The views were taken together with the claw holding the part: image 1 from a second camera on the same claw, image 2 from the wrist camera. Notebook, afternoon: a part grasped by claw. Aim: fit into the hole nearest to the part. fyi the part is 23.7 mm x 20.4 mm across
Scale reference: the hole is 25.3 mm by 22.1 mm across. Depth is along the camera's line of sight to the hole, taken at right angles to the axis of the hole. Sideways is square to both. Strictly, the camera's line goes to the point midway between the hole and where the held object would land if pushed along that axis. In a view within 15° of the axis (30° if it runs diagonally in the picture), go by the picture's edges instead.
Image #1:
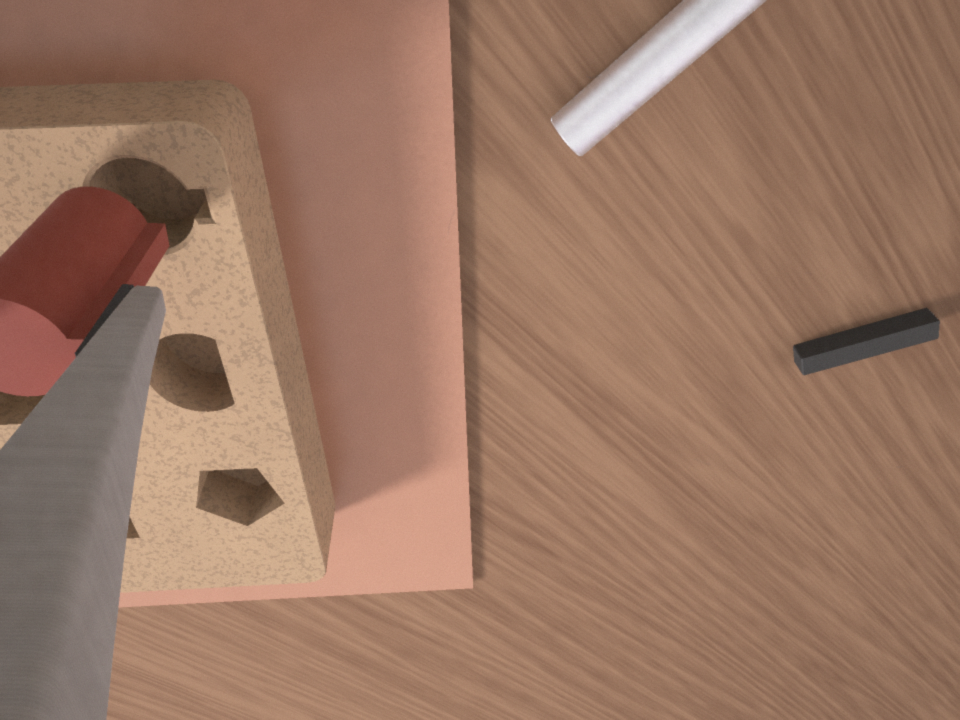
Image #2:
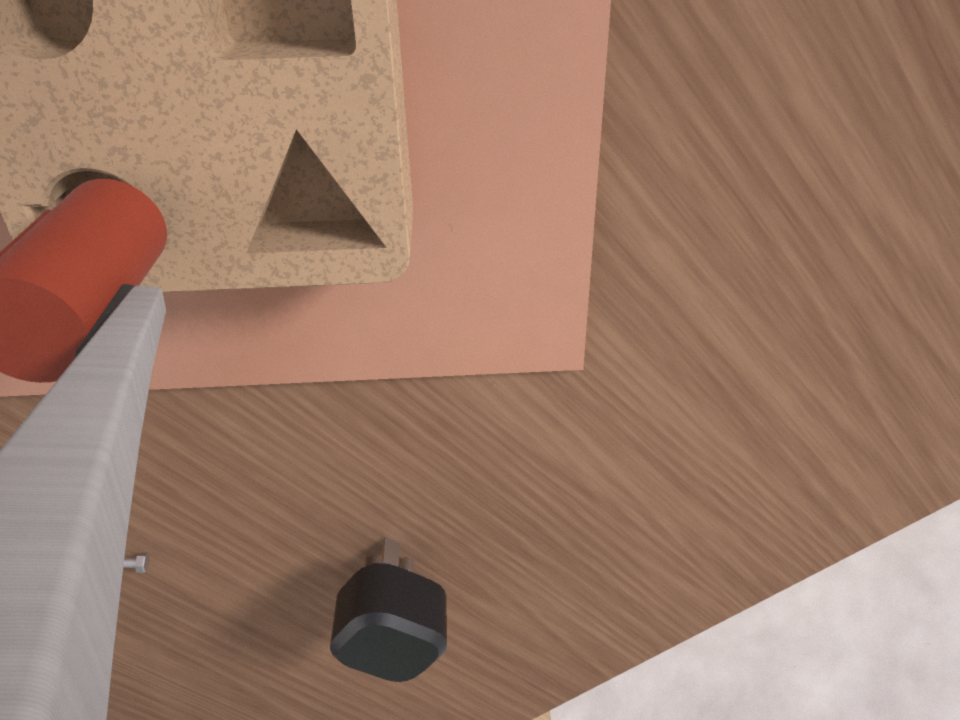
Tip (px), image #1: (101, 231)
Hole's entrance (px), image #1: (140, 208)
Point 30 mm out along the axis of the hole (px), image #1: (88, 280)
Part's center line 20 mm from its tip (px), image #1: (62, 280)
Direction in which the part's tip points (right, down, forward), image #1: [-0.05, -0.61, 0.79]
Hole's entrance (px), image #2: (100, 221)
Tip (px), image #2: (116, 225)
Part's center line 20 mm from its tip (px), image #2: (78, 269)
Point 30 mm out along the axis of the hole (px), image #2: (38, 287)
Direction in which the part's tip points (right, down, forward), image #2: [-0.05, -0.57, 0.82]
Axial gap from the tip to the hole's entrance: 6.8 mm
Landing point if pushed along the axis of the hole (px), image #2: (128, 212)
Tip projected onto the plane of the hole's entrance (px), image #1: (112, 216)
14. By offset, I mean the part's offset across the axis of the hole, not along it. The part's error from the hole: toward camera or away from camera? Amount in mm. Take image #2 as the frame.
Toward camera, 6.2 mm.
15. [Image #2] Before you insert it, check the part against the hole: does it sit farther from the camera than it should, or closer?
Closer
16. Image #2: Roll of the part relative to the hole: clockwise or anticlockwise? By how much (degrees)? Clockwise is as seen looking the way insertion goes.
6° clockwise
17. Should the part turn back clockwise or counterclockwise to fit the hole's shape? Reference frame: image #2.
counterclockwise
